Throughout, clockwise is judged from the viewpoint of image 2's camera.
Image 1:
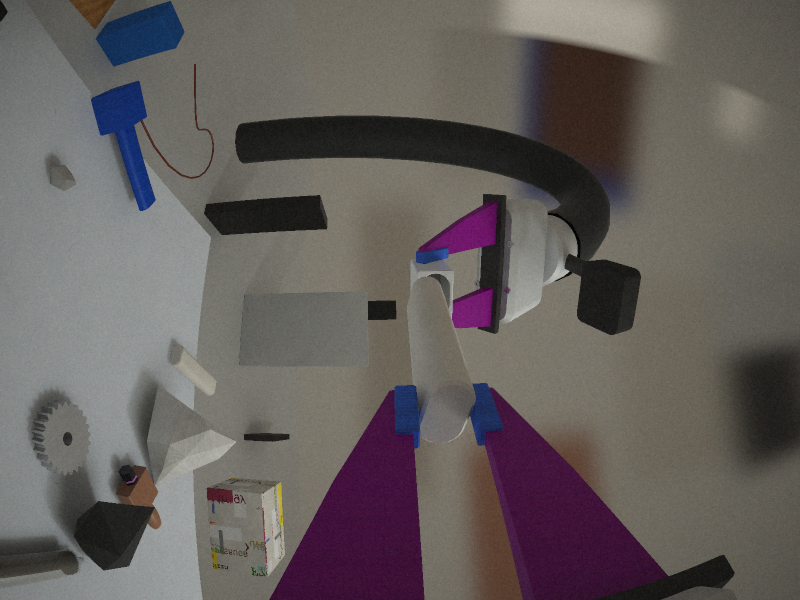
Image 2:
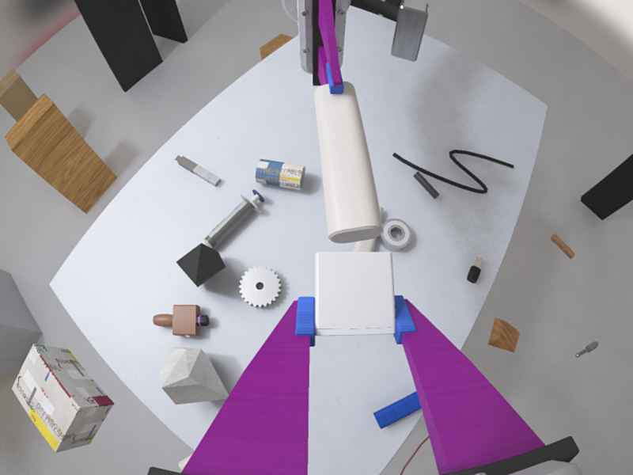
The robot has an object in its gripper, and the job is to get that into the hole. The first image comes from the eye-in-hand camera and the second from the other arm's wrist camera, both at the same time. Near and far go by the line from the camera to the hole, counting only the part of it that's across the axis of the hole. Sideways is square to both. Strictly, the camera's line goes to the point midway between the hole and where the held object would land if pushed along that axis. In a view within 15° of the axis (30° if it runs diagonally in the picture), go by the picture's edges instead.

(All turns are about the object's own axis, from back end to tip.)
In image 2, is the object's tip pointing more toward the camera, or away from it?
toward
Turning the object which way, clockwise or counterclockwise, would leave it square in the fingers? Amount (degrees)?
clockwise, 14°
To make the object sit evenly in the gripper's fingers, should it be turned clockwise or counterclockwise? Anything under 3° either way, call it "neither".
clockwise
